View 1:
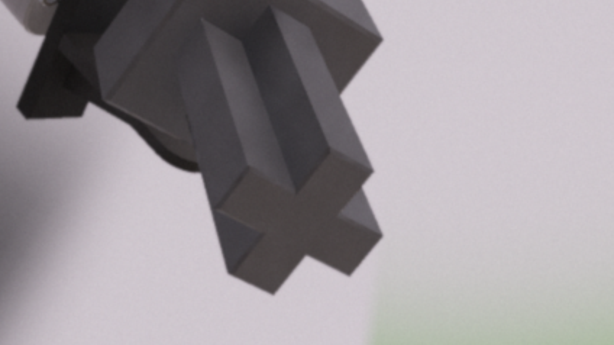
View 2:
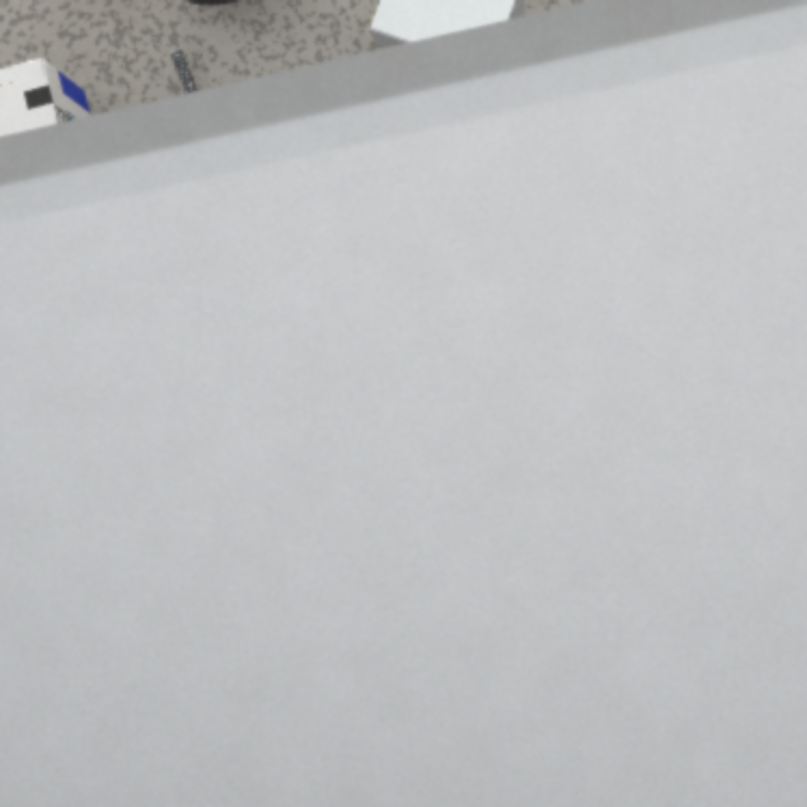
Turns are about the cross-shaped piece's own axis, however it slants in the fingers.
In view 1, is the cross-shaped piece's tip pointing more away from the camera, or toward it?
Toward

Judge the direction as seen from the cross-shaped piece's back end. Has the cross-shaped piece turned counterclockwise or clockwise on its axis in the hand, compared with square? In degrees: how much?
13° counterclockwise
